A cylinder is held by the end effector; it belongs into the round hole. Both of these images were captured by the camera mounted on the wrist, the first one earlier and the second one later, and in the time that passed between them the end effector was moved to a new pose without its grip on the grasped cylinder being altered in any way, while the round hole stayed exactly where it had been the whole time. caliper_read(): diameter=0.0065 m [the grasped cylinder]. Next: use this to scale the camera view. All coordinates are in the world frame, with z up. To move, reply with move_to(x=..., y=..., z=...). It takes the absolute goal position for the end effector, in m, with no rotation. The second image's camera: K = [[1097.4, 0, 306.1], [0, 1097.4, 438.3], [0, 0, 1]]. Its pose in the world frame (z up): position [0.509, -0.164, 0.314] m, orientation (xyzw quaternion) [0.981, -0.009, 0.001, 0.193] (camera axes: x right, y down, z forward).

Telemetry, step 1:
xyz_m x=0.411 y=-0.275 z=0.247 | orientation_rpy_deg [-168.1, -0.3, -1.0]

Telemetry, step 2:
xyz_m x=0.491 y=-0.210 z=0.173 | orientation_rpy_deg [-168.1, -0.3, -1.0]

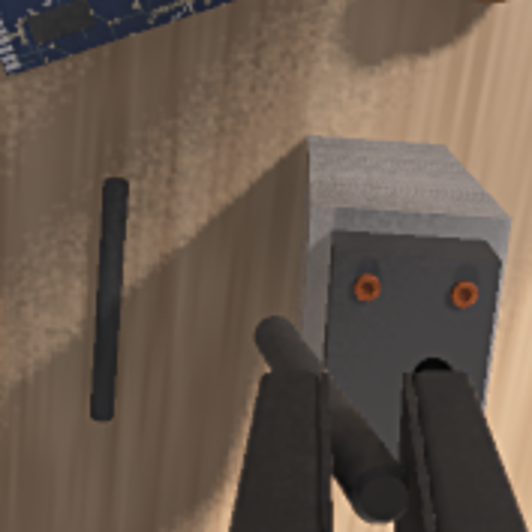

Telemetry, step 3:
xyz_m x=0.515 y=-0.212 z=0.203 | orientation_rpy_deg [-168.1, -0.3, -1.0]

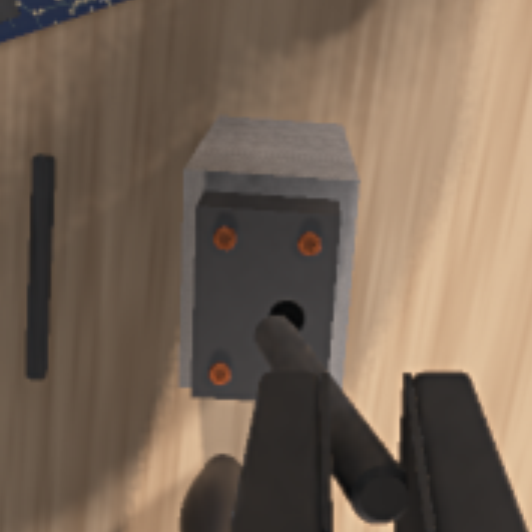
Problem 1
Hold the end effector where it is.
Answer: move_to(x=0.515, y=-0.212, z=0.203)
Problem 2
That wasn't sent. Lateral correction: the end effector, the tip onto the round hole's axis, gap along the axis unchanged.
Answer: move_to(x=0.516, y=-0.220, z=0.203)
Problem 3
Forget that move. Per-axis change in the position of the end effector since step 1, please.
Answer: x=0.104 y=0.063 z=-0.044
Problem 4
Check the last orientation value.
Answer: [-168.1, -0.3, -1.0]
